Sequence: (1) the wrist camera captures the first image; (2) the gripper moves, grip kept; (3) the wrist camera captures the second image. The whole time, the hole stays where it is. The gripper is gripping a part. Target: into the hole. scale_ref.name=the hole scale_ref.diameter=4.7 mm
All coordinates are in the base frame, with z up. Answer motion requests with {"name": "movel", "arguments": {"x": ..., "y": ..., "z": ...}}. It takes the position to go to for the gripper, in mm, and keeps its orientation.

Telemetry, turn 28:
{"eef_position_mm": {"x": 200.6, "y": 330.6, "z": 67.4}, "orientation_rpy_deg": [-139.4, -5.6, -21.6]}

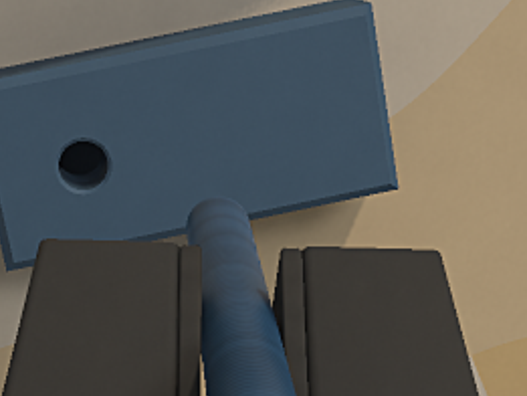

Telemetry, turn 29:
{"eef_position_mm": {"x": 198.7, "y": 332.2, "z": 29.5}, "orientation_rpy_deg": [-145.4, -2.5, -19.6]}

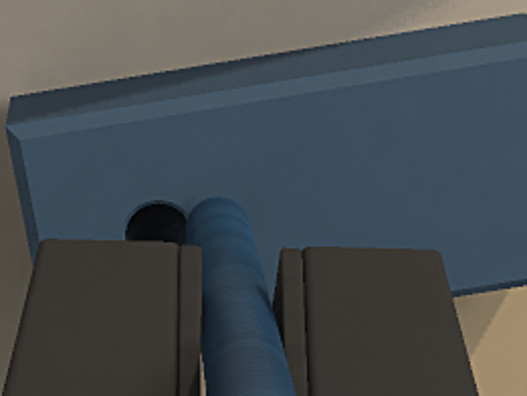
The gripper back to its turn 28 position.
{"name": "movel", "arguments": {"x": 200.6, "y": 330.6, "z": 67.4}}
